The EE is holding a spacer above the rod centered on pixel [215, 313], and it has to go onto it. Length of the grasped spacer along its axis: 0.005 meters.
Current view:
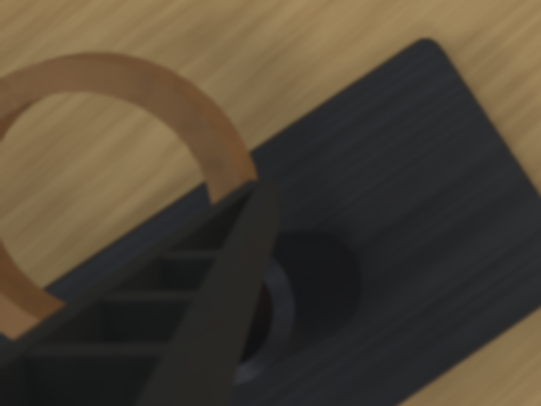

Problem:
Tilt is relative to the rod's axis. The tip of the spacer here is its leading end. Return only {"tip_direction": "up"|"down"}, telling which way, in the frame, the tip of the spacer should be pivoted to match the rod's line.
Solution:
{"tip_direction": "down"}

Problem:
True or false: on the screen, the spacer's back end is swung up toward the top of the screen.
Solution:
False

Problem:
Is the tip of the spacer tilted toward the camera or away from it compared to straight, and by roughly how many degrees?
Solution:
Toward the camera, 3°

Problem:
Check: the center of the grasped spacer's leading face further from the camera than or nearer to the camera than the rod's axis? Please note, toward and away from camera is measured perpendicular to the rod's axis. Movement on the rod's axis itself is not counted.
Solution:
Further

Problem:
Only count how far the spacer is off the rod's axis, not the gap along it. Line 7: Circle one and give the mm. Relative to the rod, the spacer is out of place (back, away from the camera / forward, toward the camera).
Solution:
Back, away from the camera, 5.1 mm

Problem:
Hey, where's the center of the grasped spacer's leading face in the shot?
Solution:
(110, 201)

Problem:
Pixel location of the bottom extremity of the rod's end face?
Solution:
(221, 371)

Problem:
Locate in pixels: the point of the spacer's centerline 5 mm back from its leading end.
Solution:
(88, 215)

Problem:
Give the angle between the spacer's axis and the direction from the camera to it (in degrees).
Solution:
29

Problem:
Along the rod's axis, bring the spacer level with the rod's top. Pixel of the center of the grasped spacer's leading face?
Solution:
(162, 201)
